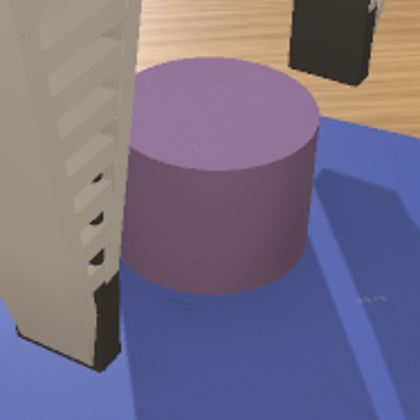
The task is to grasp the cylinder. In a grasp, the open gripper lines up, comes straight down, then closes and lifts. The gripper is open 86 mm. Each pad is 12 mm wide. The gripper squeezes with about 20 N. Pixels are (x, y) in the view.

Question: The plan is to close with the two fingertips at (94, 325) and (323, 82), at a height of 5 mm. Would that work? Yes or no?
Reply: Yes
